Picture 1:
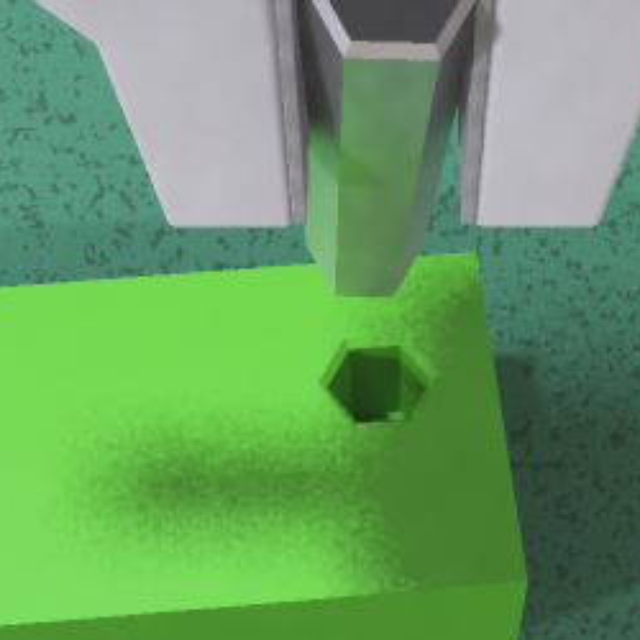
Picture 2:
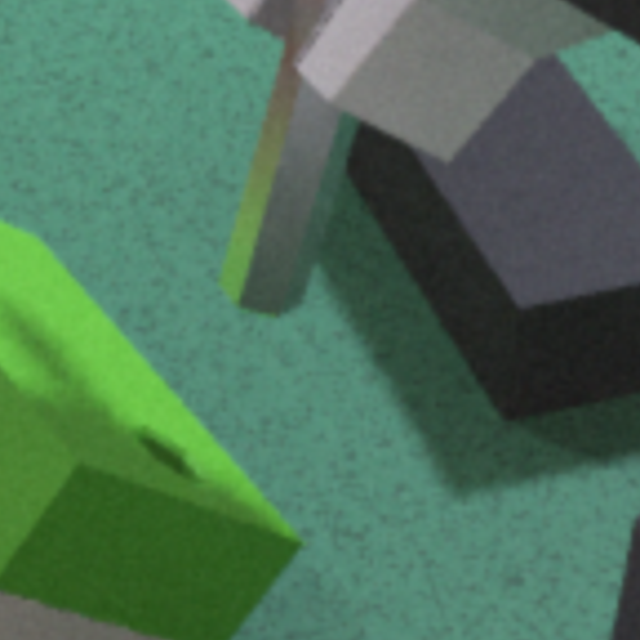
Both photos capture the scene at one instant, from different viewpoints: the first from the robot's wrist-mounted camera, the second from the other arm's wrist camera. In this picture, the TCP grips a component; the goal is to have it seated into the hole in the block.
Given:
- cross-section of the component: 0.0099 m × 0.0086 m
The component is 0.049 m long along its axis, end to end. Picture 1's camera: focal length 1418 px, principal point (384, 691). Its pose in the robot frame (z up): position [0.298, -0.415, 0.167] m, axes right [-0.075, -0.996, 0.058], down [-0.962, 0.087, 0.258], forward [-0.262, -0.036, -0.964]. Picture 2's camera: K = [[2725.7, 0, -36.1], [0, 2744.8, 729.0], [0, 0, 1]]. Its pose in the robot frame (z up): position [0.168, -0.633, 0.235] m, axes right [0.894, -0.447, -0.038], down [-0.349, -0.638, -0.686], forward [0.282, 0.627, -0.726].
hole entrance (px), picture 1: (379, 378)
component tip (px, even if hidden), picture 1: (364, 247)
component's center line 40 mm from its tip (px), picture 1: (385, 42)
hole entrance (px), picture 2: (172, 455)
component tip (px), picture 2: (259, 297)
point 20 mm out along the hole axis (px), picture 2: (272, 317)
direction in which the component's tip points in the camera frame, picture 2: [-0.18, 0.75, 0.64]
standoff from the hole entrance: 21.1 mm
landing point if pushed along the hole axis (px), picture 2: (153, 443)
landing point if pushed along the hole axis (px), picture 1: (367, 398)
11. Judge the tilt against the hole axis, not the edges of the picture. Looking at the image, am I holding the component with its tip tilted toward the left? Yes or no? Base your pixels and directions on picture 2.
No
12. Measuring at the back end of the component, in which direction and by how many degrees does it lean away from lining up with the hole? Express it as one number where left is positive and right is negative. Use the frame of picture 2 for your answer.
+17°
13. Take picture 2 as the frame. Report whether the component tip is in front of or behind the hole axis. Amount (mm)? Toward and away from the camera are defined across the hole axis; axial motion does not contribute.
in front, 0.8 mm
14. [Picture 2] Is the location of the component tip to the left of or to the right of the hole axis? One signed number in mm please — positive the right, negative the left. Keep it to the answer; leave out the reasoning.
-2.6
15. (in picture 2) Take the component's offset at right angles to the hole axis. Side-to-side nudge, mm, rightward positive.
2.6 mm
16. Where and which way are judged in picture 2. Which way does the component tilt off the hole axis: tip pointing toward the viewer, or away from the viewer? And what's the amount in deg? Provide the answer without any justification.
away, 20 degrees
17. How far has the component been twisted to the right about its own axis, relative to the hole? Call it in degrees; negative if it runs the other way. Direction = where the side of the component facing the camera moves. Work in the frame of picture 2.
-5
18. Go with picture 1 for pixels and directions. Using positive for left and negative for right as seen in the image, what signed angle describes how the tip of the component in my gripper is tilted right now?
2°
